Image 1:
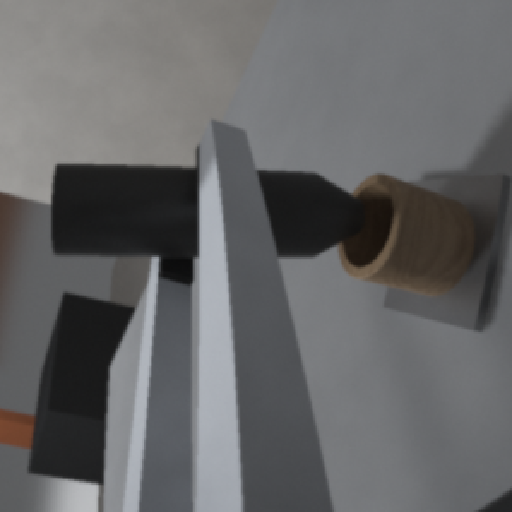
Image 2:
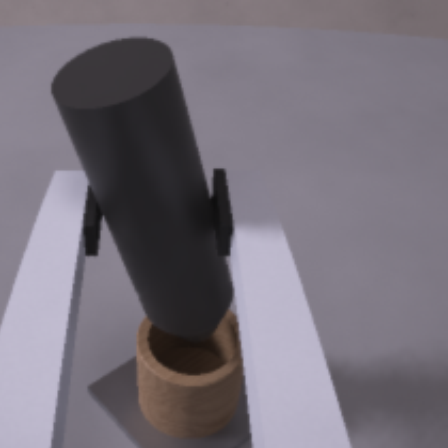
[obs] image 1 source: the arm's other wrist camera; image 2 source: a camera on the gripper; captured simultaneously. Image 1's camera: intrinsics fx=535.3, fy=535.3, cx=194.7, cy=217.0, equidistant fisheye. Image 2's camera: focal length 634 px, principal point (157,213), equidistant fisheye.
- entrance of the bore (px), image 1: (366,225)
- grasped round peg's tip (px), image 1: (357,216)
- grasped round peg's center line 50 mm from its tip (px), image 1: (151,211)
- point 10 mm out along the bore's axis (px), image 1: (333,215)
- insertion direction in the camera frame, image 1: [0.93, 0.24, 0.26]
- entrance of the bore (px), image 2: (192,338)
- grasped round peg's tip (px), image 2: (198,327)
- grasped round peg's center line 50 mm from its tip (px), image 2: (144,168)
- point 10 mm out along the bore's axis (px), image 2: (194,311)
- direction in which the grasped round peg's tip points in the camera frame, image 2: [0.24, 0.70, 0.68]
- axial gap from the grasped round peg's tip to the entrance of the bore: 3.6 mm
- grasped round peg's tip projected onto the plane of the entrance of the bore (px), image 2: (197,336)
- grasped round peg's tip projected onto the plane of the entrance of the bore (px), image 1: (368,219)
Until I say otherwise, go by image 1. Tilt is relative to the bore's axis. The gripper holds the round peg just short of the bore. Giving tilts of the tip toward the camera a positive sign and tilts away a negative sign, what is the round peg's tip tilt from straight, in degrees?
+4.5°
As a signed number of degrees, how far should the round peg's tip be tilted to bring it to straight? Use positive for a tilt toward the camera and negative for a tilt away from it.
-4.5°
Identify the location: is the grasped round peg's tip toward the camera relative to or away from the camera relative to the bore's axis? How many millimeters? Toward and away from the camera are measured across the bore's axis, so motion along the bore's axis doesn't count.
toward, 0.2 mm
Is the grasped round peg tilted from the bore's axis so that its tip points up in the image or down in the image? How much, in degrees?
up, 13.5°
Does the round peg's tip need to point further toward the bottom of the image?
Yes
